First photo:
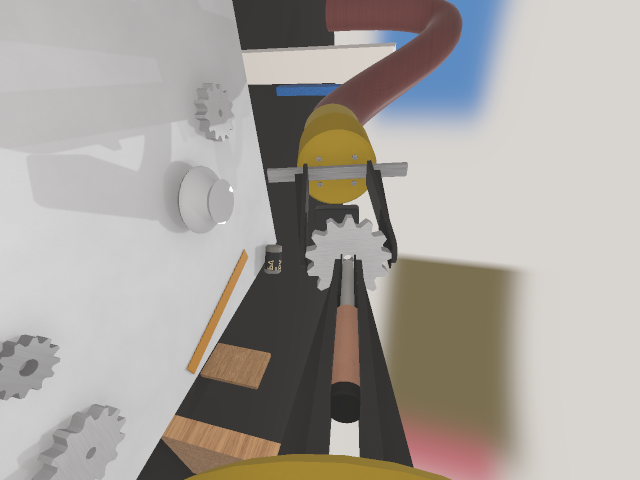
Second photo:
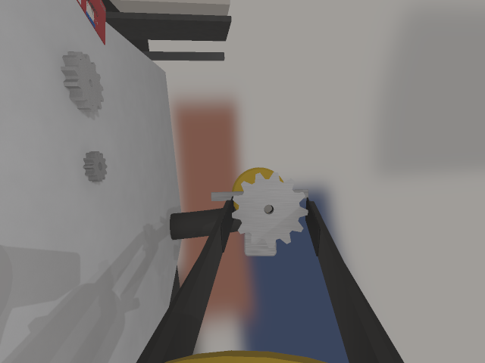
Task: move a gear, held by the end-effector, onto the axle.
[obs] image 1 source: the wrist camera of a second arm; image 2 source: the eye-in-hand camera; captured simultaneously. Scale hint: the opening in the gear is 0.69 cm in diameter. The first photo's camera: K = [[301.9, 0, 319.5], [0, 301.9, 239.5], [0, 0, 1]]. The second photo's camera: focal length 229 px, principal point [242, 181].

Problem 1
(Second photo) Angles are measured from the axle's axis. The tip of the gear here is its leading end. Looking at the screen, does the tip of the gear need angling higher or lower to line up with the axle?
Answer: Higher
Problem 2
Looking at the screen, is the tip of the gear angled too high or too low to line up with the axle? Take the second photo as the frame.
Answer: Too low
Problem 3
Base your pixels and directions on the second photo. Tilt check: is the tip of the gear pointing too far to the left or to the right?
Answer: right
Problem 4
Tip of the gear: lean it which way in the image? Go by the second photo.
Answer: Left
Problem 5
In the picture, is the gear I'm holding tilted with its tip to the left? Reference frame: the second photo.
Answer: No
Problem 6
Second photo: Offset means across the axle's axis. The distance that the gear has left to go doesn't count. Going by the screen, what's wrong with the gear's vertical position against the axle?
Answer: It's high
